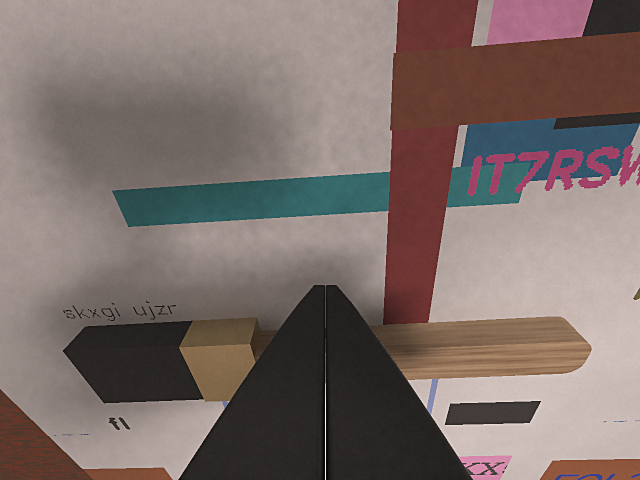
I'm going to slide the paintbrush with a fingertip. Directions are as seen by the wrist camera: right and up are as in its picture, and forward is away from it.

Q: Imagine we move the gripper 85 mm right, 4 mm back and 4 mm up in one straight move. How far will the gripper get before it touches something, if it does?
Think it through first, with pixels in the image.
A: Path of the gripper's tip: (325, 293) to (589, 283)
Height above the table: 8 mm to 8 mm
Nothing is in the way.
Answer: All the way
